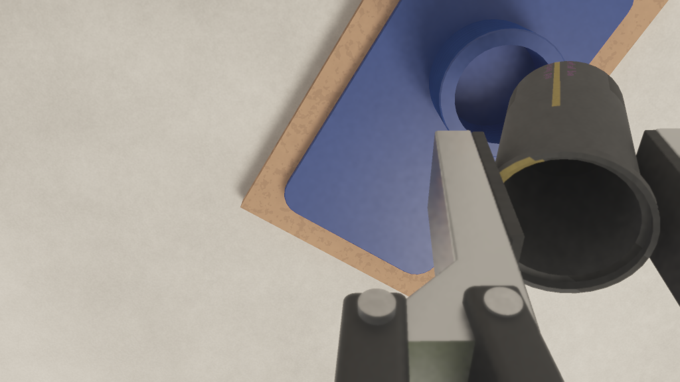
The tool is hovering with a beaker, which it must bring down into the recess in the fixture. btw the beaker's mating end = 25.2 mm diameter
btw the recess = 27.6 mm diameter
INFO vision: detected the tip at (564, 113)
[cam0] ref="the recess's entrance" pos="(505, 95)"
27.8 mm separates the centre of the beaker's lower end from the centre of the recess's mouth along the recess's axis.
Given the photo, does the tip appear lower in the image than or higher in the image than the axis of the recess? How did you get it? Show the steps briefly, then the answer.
Tip at (564, 113), recess at (505, 95)
Gap along the axis ≈ 27.8 mm
Pushed straight in, it lands at (528, 85)
Its miss has a component of 10.2 px toward the top of the picture
Scale that way ≈ 3.63 px/mm
Offset = 10.2 / 3.63 = 2.8 mm
So: Higher

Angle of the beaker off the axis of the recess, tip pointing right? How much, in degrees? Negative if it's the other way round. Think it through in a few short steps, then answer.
Tip at (564, 113)
30 mm back along its center line: (563, 182)
If it were straight, that would be at (621, 157)
The difference has a component of 49.0 px left
At about 5.34 px/mm, that's 49.0 / 5.34 = 9.2 mm
Its rear end leans asin(9.2 / 30) = 18° that way, so its tip points right
So: +18

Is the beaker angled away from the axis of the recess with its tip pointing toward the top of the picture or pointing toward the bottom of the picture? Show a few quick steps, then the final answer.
Tip at (564, 113)
30 mm back along its center line: (563, 182)
If it were straight, that would be at (621, 157)
The difference has a component of 29.1 px toward the bottom of the picture
At about 5.08 px/mm, that's 29.1 / 5.08 = 5.7 mm
Its rear end leans asin(5.7 / 30) = 11° that way, so its tip points toward the top of the picture
So: Up

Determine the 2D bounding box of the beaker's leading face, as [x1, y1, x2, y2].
[507, 61, 624, 160]

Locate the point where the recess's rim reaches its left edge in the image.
(454, 96)

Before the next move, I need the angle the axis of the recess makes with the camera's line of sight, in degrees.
21°

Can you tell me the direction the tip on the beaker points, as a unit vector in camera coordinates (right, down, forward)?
[0.30, -0.54, 0.79]

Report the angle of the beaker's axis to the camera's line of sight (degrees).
26°

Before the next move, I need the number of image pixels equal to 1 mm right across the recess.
3.6
